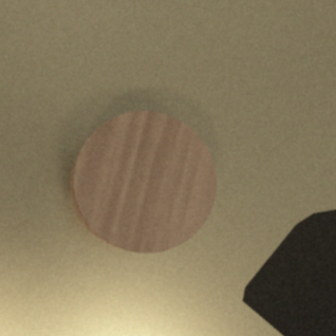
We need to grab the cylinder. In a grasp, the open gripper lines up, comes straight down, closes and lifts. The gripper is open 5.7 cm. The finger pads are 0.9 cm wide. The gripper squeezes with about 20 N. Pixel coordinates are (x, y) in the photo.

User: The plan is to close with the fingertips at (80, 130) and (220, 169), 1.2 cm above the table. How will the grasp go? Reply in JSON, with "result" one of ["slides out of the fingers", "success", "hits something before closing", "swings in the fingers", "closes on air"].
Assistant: {"result": "success"}
